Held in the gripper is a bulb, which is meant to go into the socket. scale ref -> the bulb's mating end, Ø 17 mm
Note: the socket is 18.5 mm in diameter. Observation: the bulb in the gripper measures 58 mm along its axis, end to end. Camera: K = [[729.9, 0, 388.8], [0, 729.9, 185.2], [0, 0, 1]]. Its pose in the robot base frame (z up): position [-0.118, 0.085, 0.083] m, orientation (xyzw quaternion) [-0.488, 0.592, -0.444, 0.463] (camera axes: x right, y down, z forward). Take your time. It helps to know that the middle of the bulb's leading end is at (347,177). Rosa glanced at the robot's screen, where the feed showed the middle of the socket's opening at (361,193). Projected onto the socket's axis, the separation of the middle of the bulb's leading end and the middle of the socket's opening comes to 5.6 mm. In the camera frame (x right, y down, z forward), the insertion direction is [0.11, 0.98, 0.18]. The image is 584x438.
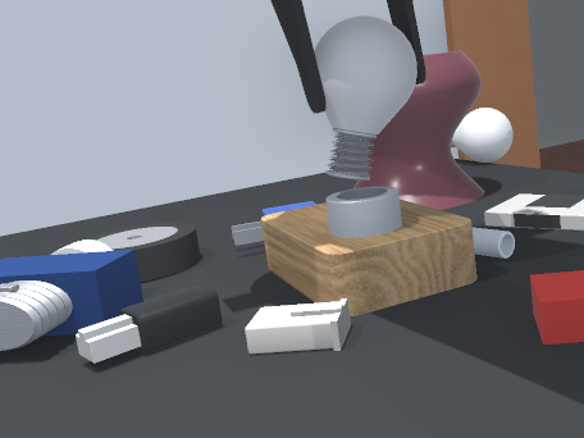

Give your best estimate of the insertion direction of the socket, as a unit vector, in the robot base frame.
[0.00, 0.00, -1.00]

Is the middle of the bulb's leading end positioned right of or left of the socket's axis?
Left

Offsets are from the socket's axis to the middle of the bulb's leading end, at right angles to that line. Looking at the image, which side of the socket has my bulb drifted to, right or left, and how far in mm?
Left, 4.3 mm

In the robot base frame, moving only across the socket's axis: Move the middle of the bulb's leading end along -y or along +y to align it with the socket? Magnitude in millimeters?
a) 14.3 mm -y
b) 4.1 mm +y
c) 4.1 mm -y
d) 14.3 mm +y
c

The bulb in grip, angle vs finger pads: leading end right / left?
Left

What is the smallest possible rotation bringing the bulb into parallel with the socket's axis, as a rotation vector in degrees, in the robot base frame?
[-16, -4, 0]

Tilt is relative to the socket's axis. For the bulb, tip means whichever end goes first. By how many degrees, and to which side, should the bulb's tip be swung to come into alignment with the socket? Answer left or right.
16 degrees, right

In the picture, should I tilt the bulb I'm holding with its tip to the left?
No

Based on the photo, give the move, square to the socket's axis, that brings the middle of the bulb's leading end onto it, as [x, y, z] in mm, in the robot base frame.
[-6.1, -4.1, 0.0]

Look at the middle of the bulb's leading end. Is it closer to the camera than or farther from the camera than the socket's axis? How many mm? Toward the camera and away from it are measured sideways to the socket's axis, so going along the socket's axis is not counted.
Hard to tell from this view: probably between 3.0 mm farther and 14.0 mm farther. A closer look or another angle would help.

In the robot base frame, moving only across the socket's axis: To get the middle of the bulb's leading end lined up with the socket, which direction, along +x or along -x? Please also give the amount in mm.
Hard to tell from this view: somewhere between 11.0 mm -x and 0.0 mm. I'd look again from closer, or from another side.

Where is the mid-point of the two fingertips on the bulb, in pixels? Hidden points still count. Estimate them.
(369,97)

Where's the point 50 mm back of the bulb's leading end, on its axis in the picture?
(368,40)

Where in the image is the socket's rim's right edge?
(387,190)

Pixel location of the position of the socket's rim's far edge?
(361,189)

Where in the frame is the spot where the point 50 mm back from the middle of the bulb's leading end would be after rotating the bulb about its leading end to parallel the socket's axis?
(330,38)

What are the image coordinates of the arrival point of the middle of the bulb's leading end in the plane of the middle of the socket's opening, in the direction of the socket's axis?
(349,192)
